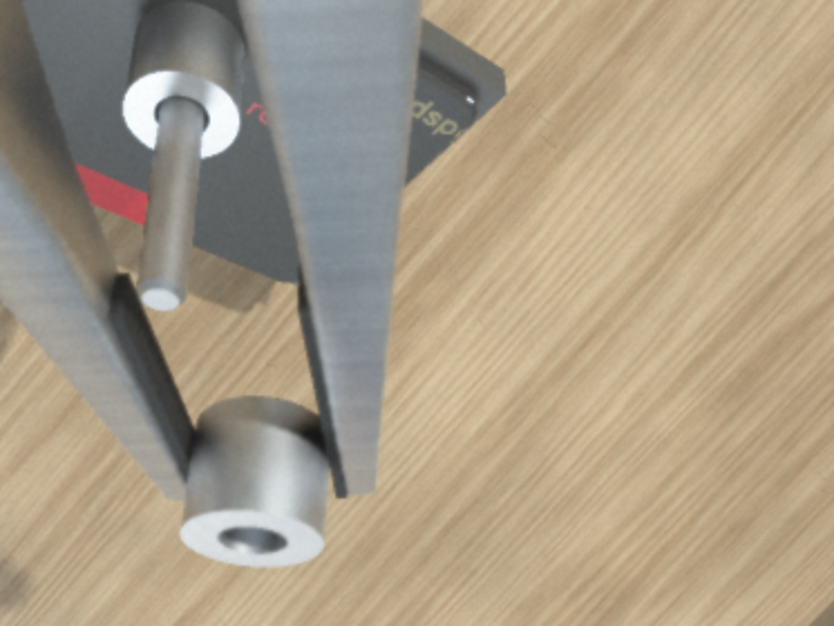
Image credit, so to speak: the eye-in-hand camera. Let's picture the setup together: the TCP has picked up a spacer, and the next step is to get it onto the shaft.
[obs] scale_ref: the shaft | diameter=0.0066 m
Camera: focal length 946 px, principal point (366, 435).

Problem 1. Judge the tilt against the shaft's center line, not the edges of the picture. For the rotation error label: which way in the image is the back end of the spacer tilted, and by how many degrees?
Left, 3°

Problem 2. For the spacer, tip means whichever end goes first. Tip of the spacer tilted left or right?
Right

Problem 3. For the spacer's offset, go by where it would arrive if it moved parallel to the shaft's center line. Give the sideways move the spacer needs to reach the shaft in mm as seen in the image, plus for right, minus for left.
-14.3 mm
